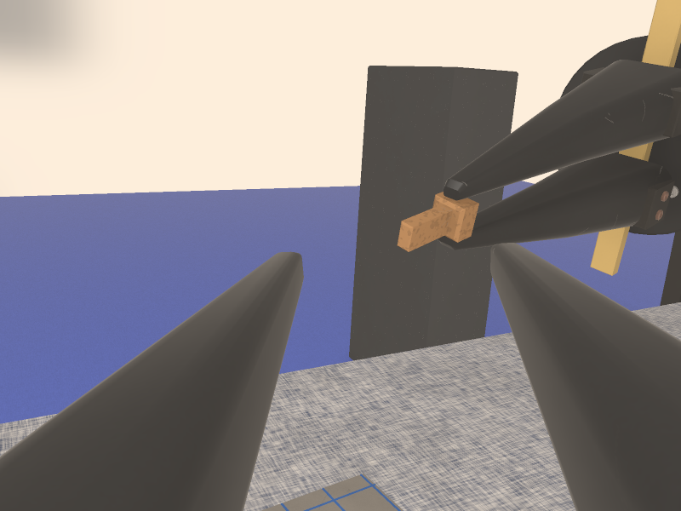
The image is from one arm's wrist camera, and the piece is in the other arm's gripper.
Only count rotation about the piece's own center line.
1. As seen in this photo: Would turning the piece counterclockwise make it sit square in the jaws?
yes
